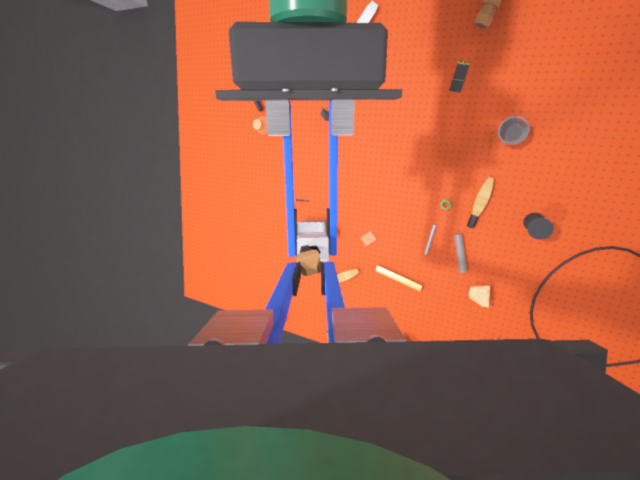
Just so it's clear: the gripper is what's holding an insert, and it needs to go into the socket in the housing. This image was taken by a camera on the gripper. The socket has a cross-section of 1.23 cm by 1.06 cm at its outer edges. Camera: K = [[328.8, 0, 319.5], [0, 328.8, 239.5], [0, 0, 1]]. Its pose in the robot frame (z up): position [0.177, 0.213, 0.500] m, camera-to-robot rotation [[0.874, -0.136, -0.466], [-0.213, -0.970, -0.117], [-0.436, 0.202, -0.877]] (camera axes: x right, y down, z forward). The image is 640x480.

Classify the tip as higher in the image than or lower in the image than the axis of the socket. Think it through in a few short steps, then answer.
Tip at [305, 250], socket at [313, 252]
Gap along the axis ≈ 3.3 mm
Pushed straight in, it lands at [305, 249]
Its miss has a component of 3.0 px toward the top of the picture
Scale that way ≈ 1.22 px/mm
Offset = 3.0 / 1.22 = 2.5 mm
Answer: higher
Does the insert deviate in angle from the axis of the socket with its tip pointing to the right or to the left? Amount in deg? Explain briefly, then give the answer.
Tip at [305, 250]
50 mm back along its center line: [309, 263]
If it were straight, that would be at [306, 270]
The difference has a component of 3.3 px to the right
At about 1.59 px/mm, that's 3.3 / 1.59 = 2.1 mm
Its tail end leans asin(2.1 / 50) = 2° that way, so its tip points to the left
Answer: left, 2 deg
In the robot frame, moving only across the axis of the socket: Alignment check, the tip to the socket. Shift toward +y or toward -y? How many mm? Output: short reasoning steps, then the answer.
Move to the right ≈ 5.9 mm, along [0.85, -0.21, -0.48]
Move toward the bottom of the picture ≈ 2.5 mm, along [-0.24, -0.97, 0.00]
y: 5.9 × -0.21 + 2.5 × -0.97 = -3.7 mm
Answer: -y, 3.7 mm
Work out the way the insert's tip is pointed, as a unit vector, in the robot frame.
[-0.52, 0.04, -0.85]
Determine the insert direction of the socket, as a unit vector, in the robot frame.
[-0.47, 0.12, -0.88]
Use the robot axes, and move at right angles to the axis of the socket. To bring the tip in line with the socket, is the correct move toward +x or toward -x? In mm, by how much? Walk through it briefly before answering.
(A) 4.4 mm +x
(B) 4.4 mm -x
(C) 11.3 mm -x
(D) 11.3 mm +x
Move to the right ≈ 5.9 mm, along [0.85, -0.21, -0.48]
Move toward the bottom of the picture ≈ 2.5 mm, along [-0.24, -0.97, 0.00]
x: 5.9 × 0.85 + 2.5 × -0.24 = 4.4 mm
Answer: A
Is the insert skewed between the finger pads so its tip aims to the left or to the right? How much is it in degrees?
left, 5 deg
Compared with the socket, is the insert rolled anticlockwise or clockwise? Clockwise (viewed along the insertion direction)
anticlockwise
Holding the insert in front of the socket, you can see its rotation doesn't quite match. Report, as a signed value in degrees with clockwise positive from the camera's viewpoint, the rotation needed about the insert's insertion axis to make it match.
+12 degrees
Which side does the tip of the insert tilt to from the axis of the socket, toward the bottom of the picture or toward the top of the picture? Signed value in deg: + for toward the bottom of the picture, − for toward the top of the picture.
5
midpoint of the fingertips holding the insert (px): [310, 268]
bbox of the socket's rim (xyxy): [305, 245, 320, 258]
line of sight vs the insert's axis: 10 deg
